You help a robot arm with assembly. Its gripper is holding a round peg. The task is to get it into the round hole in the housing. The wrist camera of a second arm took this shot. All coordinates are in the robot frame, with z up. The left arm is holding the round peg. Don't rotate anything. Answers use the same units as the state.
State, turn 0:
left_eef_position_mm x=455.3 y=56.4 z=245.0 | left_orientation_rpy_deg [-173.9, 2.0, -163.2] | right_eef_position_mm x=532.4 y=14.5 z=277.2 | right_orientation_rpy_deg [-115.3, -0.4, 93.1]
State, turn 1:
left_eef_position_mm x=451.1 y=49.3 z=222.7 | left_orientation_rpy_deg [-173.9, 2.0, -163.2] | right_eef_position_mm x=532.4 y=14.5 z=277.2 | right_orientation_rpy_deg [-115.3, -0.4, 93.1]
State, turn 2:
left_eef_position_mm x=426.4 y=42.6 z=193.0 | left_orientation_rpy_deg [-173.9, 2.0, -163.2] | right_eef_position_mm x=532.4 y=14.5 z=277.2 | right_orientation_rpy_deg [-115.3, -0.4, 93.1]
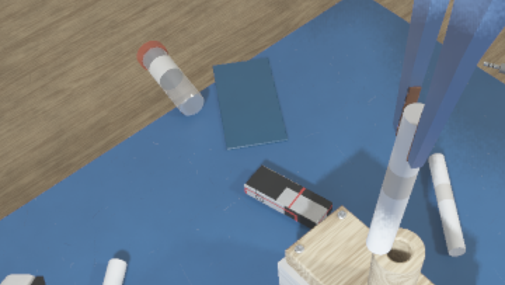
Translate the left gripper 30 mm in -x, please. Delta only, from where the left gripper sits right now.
x=-30.0 y=0.0 z=0.0
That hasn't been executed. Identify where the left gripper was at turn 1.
x=451.1 y=49.3 z=222.7
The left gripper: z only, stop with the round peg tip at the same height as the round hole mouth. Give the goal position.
x=426.4 y=42.6 z=185.8
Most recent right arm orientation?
[-115.3, -0.4, 93.1]
